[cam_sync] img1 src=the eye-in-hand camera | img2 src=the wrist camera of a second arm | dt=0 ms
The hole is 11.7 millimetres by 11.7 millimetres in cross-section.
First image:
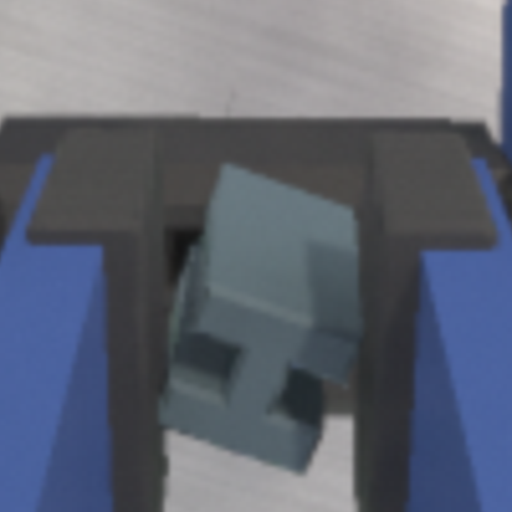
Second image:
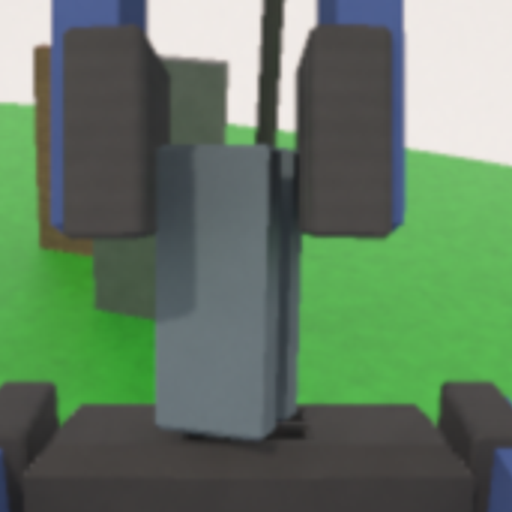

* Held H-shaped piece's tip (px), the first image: (265, 244)
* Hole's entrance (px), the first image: (241, 299)
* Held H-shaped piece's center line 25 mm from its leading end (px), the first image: (256, 378)
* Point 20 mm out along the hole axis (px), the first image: (236, 408)
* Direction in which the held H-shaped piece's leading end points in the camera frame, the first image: [0.03, -0.31, 0.95]
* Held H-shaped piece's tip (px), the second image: (228, 423)
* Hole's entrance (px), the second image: (247, 423)
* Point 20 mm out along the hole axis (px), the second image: (247, 223)
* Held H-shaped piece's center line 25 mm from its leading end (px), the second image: (233, 157)
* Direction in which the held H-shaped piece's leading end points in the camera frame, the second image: [-0.02, 0.97, 0.24]
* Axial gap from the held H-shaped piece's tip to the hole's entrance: 1.3 mm
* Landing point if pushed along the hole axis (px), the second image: (228, 436)
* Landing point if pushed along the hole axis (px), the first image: (265, 239)
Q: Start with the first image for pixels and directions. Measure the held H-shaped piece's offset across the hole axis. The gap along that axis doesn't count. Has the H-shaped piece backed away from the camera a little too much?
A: No
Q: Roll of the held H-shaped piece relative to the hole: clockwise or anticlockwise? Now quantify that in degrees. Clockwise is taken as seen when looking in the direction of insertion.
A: Clockwise, 20 degrees
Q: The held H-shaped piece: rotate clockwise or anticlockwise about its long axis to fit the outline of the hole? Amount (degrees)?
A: Anticlockwise, 20 degrees
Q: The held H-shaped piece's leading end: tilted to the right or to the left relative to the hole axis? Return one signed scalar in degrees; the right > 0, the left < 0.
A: 1
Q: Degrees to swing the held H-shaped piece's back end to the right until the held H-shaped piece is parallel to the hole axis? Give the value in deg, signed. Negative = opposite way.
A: 1
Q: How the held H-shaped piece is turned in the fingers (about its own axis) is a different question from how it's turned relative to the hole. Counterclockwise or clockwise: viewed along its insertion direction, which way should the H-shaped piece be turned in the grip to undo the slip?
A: It should be turned counterclockwise in the grip.
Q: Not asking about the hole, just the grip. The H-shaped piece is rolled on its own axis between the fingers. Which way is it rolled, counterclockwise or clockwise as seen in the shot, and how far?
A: Clockwise, 20°
